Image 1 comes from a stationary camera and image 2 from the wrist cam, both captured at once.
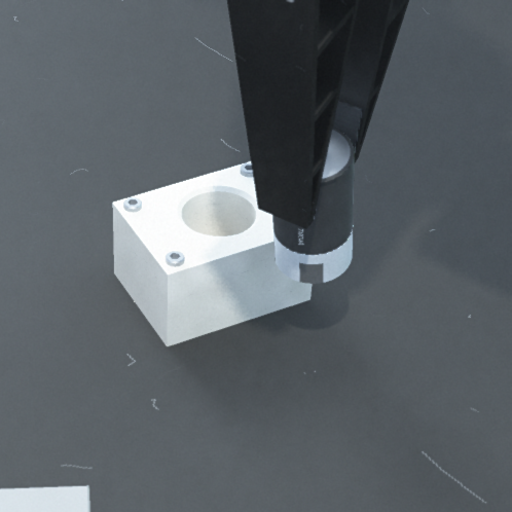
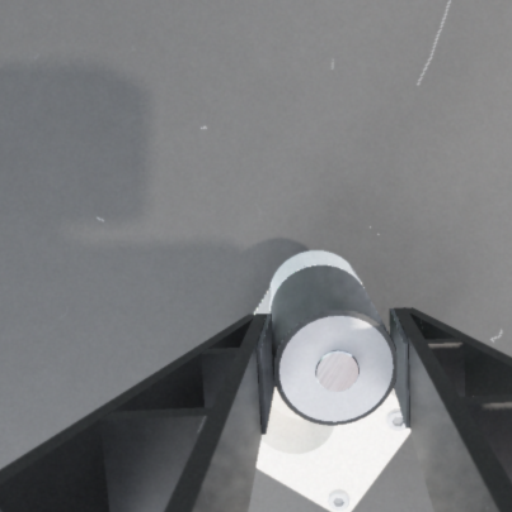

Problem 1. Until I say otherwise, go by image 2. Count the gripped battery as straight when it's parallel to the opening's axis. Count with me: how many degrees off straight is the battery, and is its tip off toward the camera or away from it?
4 degrees, away from the camera.
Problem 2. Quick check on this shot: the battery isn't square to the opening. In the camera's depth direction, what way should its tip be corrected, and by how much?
Toward the camera, 4°
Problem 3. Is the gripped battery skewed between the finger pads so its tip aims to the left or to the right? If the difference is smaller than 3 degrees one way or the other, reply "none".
Left
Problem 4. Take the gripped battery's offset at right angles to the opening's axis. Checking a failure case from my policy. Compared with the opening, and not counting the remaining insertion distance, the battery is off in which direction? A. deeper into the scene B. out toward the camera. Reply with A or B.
B
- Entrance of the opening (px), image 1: (218, 210)
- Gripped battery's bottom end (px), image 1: (312, 254)
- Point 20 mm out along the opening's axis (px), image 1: (220, 165)
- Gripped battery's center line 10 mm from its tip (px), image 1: (312, 235)
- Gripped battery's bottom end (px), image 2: (315, 294)
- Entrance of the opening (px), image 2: (291, 418)
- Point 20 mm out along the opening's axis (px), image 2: (280, 455)
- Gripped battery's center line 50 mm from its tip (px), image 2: (336, 369)
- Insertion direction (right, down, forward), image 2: [0.09, -0.25, 0.96]
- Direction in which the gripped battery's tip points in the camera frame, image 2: [-0.11, -0.23, 0.97]
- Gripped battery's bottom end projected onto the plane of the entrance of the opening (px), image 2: (316, 290)
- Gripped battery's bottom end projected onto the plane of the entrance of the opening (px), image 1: (312, 262)
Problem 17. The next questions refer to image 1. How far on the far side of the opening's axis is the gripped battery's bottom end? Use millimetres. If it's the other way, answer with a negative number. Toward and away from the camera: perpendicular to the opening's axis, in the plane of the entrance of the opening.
-26
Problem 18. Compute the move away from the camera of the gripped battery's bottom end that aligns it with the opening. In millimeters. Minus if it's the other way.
26
